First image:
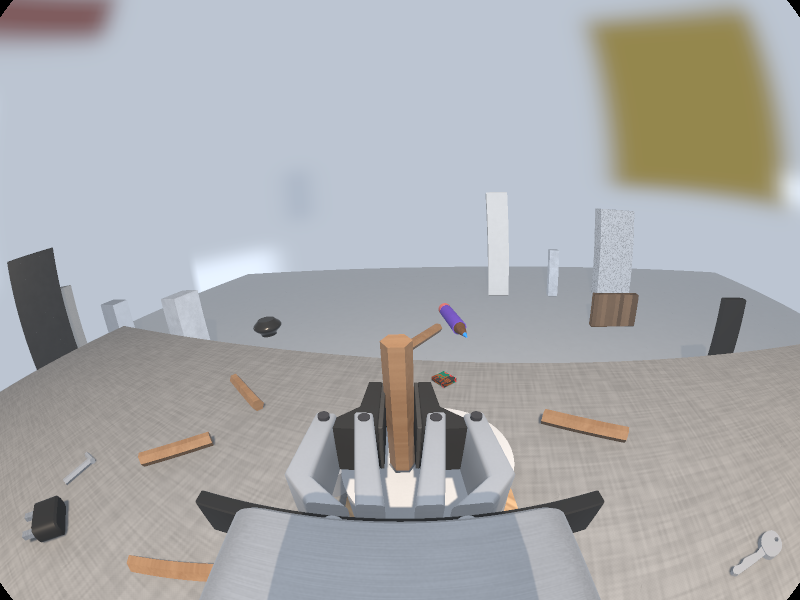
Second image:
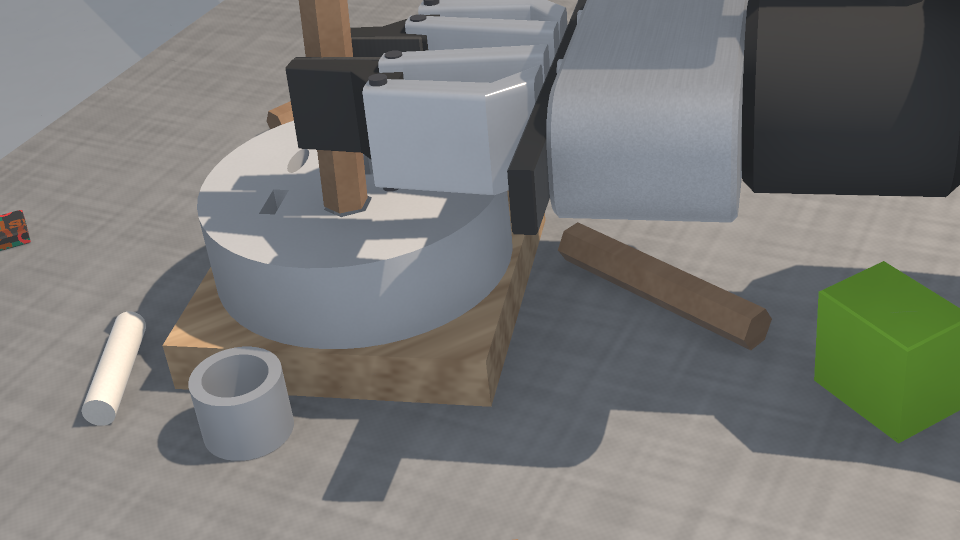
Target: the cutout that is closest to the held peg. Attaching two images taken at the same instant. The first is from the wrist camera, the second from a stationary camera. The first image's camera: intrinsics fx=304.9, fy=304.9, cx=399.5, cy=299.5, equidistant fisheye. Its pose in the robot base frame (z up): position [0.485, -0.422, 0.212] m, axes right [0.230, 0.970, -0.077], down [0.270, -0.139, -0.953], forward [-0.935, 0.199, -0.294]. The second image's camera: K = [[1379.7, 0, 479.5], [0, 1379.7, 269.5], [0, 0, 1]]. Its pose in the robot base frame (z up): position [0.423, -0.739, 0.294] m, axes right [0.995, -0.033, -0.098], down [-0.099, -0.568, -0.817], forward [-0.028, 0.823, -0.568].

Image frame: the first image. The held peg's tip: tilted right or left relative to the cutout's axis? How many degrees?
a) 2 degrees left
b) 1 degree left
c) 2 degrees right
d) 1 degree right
a
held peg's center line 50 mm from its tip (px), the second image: (327, 38)
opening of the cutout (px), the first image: (402, 463)
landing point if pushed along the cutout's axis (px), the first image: (402, 463)
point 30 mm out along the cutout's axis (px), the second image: (331, 110)
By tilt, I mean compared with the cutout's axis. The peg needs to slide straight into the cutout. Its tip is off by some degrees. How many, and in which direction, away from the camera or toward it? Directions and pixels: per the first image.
3 degrees, away from the camera.
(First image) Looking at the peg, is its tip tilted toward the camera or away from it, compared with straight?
away
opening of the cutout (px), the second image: (348, 203)
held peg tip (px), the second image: (345, 202)
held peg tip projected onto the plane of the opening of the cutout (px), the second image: (346, 203)
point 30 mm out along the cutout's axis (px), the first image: (398, 421)
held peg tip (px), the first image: (402, 462)
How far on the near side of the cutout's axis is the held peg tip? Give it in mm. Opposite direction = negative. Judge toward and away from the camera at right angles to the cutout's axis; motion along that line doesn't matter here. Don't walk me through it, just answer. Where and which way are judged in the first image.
-0.6
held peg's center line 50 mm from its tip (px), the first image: (398, 386)
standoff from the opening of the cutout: 0.5 mm
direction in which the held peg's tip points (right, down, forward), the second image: [0.04, 0.84, 0.55]
